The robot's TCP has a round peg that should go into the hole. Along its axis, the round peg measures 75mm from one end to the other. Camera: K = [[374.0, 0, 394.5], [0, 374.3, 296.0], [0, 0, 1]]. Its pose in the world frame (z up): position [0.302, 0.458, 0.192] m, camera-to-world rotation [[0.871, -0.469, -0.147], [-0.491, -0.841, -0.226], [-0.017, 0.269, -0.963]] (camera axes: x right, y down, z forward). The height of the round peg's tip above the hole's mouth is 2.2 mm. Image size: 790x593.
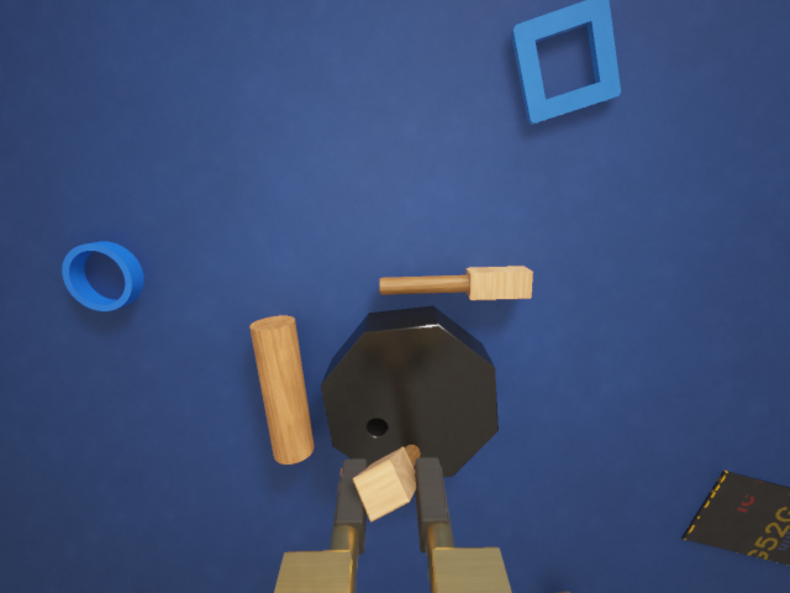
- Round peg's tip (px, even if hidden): (411, 453)
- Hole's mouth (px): (377, 428)
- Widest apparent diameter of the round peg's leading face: 17 px
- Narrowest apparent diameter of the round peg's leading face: 15 px
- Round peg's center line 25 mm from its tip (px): (404, 462)
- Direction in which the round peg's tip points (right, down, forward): [0.17, 0.25, 0.95]
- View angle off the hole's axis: 35 deg
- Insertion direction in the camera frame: [0.02, -0.27, 0.96]
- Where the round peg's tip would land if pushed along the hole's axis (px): (411, 450)
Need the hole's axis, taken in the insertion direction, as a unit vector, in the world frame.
[0.00, 0.00, -1.00]
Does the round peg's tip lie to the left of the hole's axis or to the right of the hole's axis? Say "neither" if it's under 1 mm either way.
Right
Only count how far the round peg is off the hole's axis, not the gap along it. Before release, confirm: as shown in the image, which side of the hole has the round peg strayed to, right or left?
Right
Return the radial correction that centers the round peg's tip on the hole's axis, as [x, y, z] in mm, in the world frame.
[-8.7, 19.9, 0.0]
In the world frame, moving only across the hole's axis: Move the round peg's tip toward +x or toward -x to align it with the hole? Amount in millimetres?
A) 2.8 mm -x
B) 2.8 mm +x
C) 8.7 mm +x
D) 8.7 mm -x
D
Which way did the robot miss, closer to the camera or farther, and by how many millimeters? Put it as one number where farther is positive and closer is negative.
+12.6 mm
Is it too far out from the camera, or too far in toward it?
Too far out from the camera, 12.6 mm.
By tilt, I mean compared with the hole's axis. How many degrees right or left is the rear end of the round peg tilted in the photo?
10° left.
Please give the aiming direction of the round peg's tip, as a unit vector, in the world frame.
[-0.10, -0.51, -0.85]
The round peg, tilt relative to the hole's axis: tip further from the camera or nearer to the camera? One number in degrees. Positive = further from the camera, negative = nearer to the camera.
30
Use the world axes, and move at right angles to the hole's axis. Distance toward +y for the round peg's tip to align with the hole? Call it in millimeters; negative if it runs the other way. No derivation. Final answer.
19.9
